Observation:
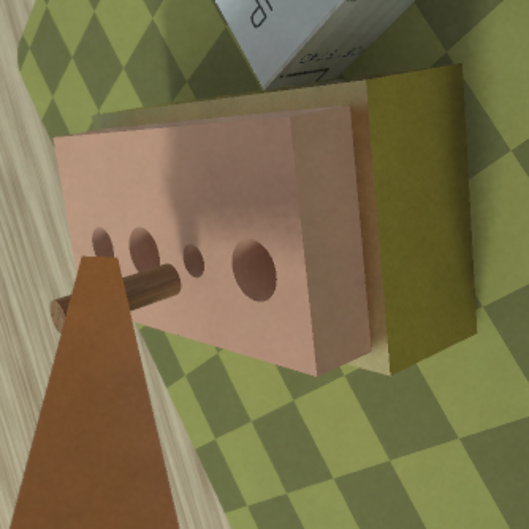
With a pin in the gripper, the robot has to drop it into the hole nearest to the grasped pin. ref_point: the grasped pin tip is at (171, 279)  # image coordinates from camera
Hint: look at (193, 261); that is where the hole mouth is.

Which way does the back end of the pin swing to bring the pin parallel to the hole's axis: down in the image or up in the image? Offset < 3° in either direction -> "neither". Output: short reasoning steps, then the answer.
Tip at (171, 279)
30 mm back along its center line: (58, 317)
If it were straight, that would be at (60, 314)
The difference has a component of 2.5 px down in the image
At about 4.62 px/mm, that's 2.5 / 4.62 = 0.5 mm
Its back end leans asin(0.5 / 30) = 1° that way, so its tip points up in the image
=> neither

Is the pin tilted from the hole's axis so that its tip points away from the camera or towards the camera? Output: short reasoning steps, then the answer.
Tip at (171, 279)
30 mm back along its center line: (58, 317)
If it were straight, that would be at (60, 314)
The difference has a component of 2.3 px away from the camera
At about 1.91 px/mm, that's 2.3 / 1.91 = 1.2 mm
Its back end leans asin(1.2 / 30) = 2° that way, so its tip points towards the camera
=> Towards

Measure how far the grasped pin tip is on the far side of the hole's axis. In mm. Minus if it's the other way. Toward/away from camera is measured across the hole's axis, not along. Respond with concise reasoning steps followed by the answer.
Tip at (171, 279), hole at (193, 261)
Gap along the axis ≈ 6.0 mm
Pushed straight in, it lands at (191, 273)
Its miss has a component of 5.8 px away from the camera
Scale that way ≈ 2.4 px/mm
Offset = 5.8 / 2.4 = 2.4 mm
=> 2.4

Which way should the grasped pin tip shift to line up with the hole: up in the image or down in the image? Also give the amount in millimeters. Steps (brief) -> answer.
Tip at (171, 279), hole at (193, 261)
Gap along the axis ≈ 6.0 mm
Pushed straight in, it lands at (191, 273)
Its miss has a component of 10.8 px down in the image
Scale that way ≈ 4.19 px/mm
Offset = 10.8 / 4.19 = 2.6 mm
=> Up, 2.6 mm

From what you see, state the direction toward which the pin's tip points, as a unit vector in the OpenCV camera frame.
[0.84, -0.27, 0.48]
